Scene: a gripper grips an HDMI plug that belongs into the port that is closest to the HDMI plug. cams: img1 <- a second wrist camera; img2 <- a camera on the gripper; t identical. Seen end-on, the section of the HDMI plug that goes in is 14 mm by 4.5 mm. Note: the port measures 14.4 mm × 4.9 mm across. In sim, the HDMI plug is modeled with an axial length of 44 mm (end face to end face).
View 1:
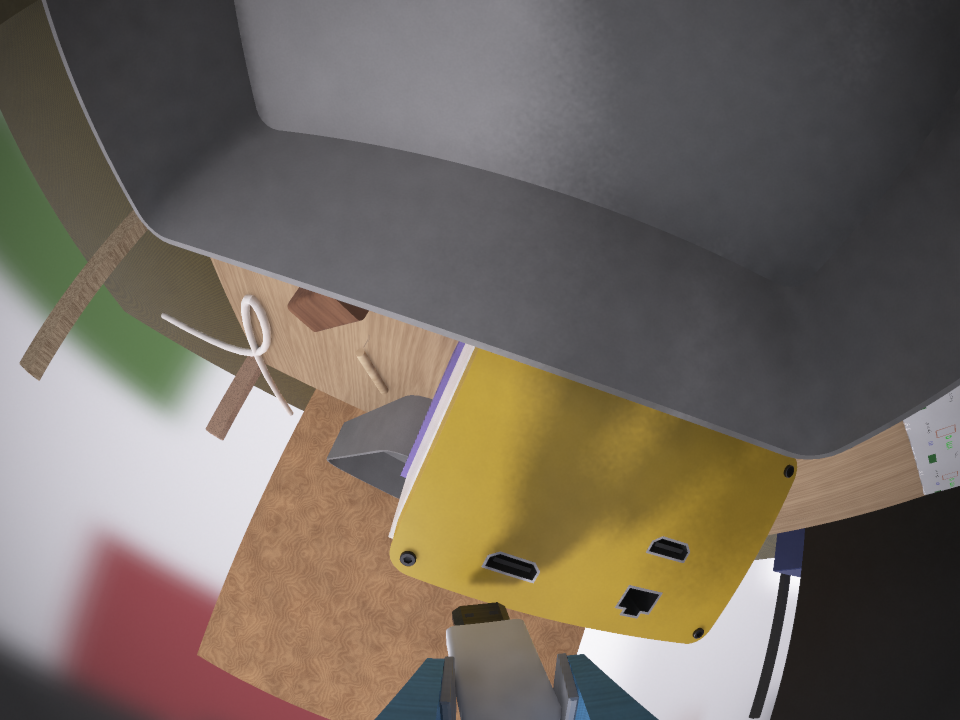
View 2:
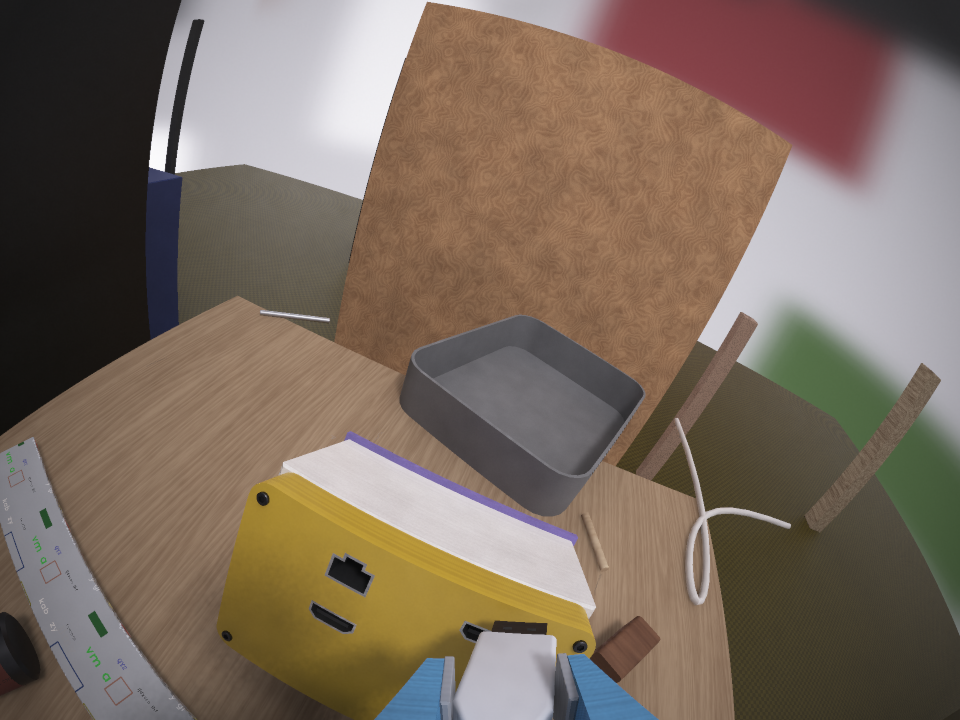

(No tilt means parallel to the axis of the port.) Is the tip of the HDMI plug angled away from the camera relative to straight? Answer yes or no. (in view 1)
no

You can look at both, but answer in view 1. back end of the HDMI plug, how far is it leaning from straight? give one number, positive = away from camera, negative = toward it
+6°

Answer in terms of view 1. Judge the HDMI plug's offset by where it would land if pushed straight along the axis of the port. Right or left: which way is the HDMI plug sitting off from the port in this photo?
left

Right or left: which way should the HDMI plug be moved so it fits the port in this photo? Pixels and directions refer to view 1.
right

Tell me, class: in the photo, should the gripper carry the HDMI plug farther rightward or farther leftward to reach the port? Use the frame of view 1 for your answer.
It should carry it farther rightward.

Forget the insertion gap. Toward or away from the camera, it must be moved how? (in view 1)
Toward the camera

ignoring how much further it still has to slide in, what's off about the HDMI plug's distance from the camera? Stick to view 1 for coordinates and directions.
it's too far

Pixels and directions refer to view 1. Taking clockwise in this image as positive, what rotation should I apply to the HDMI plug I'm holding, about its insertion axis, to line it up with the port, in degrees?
+24°

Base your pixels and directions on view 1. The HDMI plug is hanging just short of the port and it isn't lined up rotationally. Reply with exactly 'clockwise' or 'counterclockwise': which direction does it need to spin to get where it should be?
clockwise

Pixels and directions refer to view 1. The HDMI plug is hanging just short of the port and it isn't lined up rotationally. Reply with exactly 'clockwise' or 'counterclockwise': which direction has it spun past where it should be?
counterclockwise

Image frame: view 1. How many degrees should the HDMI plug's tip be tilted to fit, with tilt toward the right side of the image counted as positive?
5°

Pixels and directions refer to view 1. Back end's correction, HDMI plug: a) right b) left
b

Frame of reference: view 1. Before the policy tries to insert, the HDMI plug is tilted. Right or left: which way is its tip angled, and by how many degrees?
Left, 5 degrees
